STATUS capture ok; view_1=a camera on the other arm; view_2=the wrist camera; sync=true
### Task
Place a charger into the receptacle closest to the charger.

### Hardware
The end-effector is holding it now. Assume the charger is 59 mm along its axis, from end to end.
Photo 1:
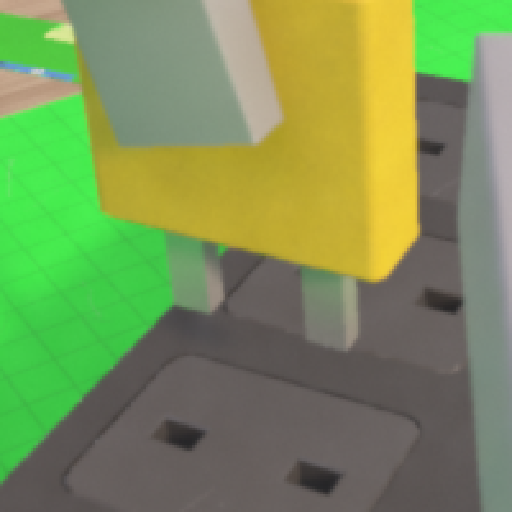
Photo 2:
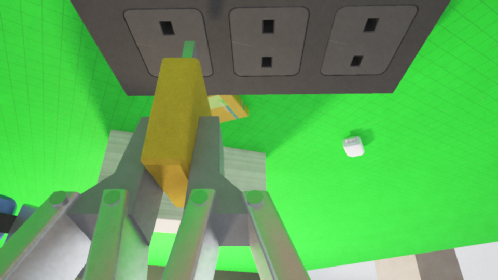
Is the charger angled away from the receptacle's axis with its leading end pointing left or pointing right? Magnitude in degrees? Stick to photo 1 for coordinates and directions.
Right, 1°
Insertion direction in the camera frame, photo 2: [0.01, -0.87, 0.49]
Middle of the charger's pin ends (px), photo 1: (264, 321)
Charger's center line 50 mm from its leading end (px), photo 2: (181, 167)
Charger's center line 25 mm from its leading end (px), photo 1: (251, 174)
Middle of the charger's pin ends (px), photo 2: (195, 64)
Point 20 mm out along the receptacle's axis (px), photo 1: (233, 340)

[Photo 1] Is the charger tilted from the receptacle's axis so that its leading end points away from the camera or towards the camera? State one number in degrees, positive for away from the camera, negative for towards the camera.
1

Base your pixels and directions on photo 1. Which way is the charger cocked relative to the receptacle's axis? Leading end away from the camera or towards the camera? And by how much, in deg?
Away, 1°
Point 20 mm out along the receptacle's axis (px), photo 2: (167, 79)
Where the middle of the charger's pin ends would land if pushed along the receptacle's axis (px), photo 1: (270, 396)
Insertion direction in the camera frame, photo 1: [0.05, 0.86, 0.50]
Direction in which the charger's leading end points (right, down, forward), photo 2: [0.02, -0.87, 0.49]
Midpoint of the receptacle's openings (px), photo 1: (243, 453)

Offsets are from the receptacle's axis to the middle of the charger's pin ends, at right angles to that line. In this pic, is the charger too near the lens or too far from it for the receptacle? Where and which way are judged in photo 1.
Too far
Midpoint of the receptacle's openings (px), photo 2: (172, 47)
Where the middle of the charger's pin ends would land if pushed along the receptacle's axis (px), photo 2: (198, 42)

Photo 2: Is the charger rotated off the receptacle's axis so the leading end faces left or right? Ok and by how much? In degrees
Right, 1°
